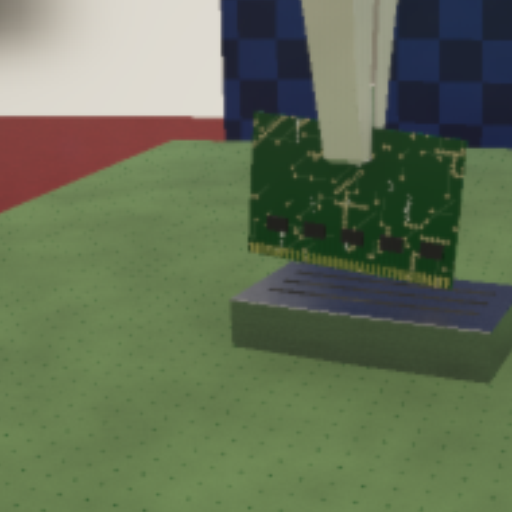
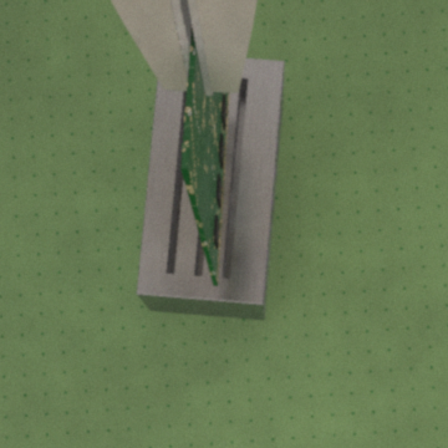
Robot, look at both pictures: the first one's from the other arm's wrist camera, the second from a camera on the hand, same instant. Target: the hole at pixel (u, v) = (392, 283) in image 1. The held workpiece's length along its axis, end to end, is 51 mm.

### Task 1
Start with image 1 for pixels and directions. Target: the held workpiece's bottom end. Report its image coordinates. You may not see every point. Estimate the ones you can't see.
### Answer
(346, 270)
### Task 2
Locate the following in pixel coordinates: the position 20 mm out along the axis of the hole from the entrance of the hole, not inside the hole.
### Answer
(391, 229)
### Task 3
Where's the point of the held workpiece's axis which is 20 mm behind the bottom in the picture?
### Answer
(350, 214)
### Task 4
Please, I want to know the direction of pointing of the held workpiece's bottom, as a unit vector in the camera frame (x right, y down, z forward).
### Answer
[-0.08, 0.96, 0.26]
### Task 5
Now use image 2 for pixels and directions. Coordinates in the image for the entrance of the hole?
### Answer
(179, 173)
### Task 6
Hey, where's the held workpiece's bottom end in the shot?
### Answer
(222, 185)
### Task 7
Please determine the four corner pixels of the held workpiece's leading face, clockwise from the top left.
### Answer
(225, 94), (229, 94), (218, 282), (213, 282)
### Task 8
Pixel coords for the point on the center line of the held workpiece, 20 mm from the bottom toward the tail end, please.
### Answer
(214, 135)
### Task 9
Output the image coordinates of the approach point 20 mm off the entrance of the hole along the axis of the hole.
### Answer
(165, 130)
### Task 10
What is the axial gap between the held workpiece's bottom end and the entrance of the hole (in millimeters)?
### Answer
9.4 mm
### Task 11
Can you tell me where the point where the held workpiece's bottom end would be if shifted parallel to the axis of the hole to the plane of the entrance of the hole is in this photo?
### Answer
(225, 202)
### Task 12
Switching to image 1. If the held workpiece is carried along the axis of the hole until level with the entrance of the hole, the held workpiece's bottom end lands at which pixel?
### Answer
(347, 295)
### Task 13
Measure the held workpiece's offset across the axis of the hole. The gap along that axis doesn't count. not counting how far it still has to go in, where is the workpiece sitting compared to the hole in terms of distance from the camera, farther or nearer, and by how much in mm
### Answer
nearer, 12.9 mm
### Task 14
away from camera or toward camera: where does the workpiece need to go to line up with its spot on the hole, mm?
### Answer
away from camera, 12.9 mm
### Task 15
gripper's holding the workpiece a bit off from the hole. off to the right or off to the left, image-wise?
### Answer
to the left
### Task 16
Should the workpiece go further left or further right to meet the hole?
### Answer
right
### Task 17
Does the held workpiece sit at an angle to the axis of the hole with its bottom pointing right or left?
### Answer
left
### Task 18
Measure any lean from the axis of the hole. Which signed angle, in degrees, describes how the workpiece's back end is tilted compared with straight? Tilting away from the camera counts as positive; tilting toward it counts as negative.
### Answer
-2°
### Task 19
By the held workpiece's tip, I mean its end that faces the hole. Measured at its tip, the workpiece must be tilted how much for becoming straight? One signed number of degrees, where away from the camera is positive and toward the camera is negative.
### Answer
-2°
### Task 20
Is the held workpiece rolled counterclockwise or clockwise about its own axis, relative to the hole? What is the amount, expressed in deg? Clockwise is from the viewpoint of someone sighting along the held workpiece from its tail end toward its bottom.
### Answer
counterclockwise, 3°
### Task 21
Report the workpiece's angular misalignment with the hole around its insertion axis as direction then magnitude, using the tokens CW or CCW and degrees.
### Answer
CCW 3
